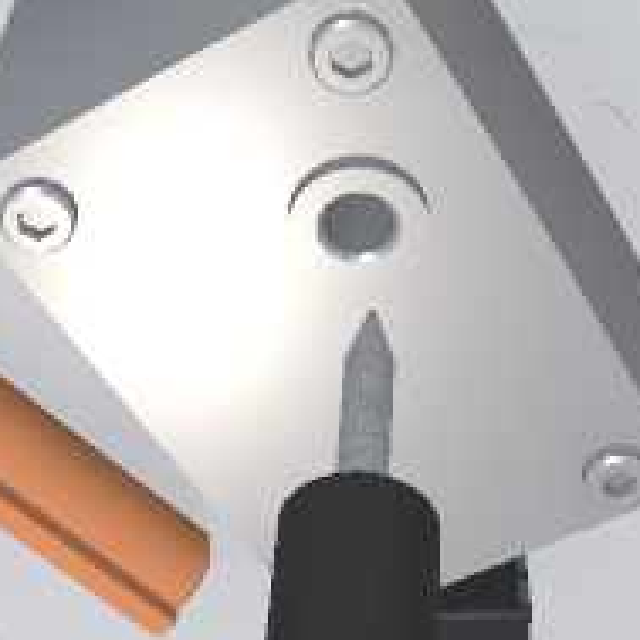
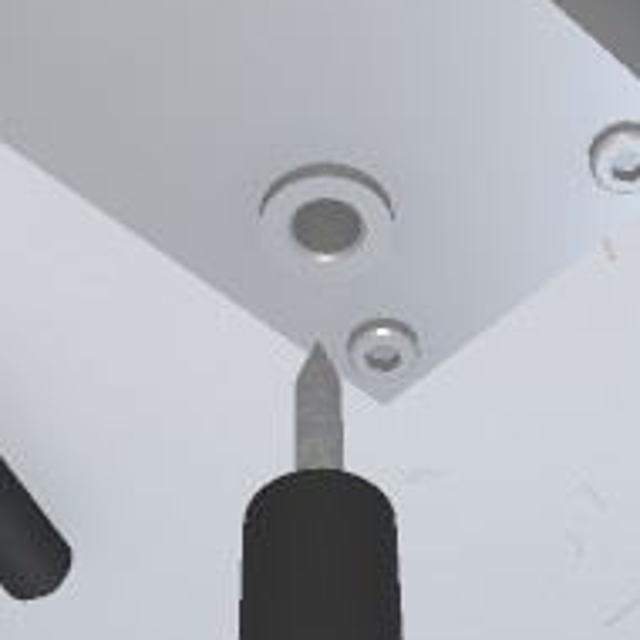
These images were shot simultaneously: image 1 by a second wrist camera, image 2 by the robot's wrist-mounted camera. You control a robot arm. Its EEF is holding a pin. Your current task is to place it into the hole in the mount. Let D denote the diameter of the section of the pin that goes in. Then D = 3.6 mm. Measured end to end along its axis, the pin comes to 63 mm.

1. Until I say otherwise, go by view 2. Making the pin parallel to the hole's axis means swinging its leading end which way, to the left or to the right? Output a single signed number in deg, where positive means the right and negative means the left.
+1
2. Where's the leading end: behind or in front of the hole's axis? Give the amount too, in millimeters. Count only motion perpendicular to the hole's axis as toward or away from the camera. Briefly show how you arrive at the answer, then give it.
View 2: leading end at (317, 344), hole at (326, 230)
View 1: leading end at (372, 311), hole at (358, 227)
Let g be the gap along the axis, d the offset away from view 2's camera, and s the offset to the right in view 2
s ≈ -0.4 mm
In view 2 it looks 9.0 mm out along the axis: 0.61 g + 0.79 d = 9.0
In view 1 it looks 6.1 mm out along the axis: 0.56 g - 0.78 d - 0.28 s = 6.1
Solving: g = 12.8 mm, d = 1.5 mm
Answer: 1.5 mm behind
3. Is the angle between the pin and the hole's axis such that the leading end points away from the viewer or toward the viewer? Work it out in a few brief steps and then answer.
If it were straight, the pin would be seen about 41° from end-on
It's seen about 37° from end-on
Its rear end leans 41 - 37 = 4° toward the viewer, so its leading end points away from the viewer
Answer: away
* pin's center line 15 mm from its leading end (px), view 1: (363, 460)
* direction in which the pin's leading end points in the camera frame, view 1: [0.10, -0.71, 0.70]
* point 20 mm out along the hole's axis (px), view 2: (322, 393)
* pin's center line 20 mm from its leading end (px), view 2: (319, 516)
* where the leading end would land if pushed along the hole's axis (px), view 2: (320, 244)
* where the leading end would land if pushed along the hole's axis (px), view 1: (369, 214)
